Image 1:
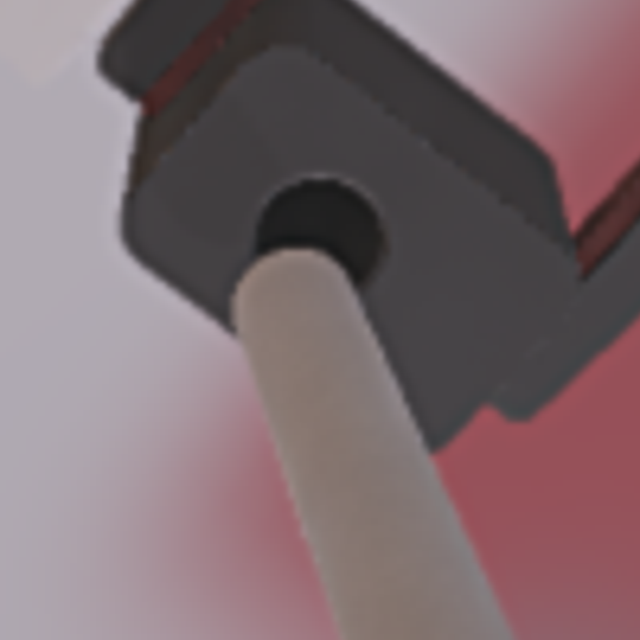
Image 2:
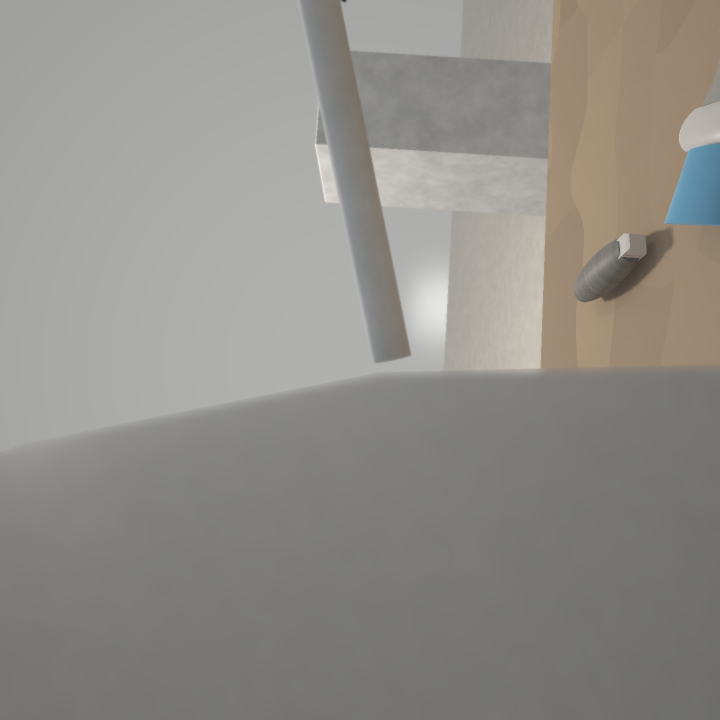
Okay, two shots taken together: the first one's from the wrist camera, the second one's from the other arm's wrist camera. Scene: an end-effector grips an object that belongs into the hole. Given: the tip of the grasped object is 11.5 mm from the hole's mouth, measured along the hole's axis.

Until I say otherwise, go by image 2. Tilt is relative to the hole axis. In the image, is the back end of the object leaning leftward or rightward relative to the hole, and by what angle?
Leftward, 5°
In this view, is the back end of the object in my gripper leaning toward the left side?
Yes
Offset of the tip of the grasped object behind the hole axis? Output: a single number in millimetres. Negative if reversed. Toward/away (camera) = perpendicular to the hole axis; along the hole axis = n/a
2.4
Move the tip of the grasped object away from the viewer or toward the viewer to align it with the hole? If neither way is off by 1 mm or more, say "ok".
Toward
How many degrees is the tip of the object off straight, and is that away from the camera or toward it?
8°, away from the camera
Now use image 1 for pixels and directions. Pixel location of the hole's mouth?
[319, 240]
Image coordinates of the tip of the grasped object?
[293, 307]
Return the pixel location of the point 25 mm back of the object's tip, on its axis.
[342, 429]
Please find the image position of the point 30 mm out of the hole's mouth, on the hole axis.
[319, 394]
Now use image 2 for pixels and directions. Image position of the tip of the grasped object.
[391, 358]
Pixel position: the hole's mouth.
[394, 402]
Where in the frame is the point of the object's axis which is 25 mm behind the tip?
[372, 265]
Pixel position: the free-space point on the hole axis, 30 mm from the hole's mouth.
[380, 288]
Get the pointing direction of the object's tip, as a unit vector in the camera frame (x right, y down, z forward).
[0.20, 0.98, 0.07]
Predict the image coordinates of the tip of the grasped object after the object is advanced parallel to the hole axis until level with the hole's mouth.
[397, 402]
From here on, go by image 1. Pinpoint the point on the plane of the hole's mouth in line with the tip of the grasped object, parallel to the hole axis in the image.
[294, 252]
